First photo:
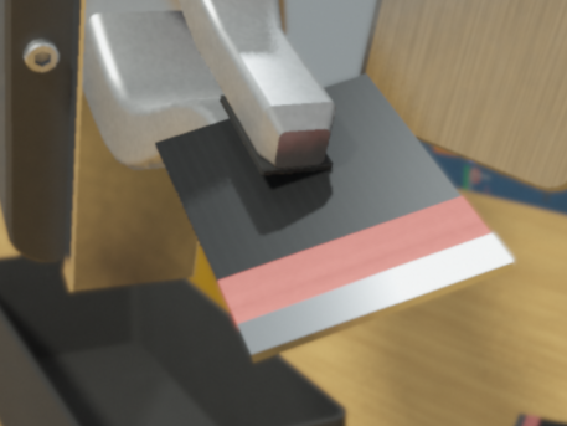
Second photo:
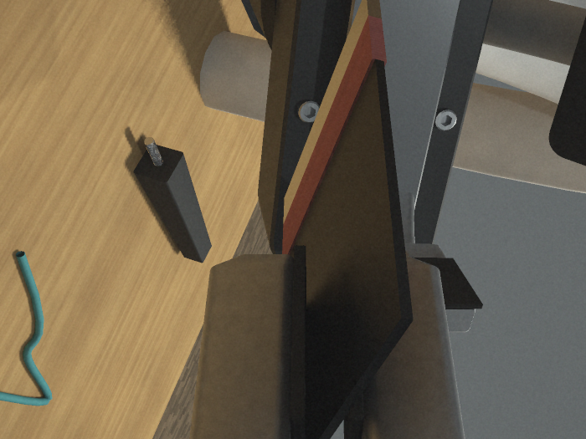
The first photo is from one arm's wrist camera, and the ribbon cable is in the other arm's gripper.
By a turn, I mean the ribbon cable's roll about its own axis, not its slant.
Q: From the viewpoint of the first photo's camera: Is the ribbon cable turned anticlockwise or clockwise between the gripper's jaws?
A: Anticlockwise
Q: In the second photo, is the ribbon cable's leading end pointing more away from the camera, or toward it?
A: Away
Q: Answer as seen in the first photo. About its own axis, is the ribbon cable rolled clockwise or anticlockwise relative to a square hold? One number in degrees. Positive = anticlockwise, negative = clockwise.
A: +17.0
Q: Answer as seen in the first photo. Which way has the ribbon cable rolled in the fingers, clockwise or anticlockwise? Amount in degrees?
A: 17.0 degrees anticlockwise
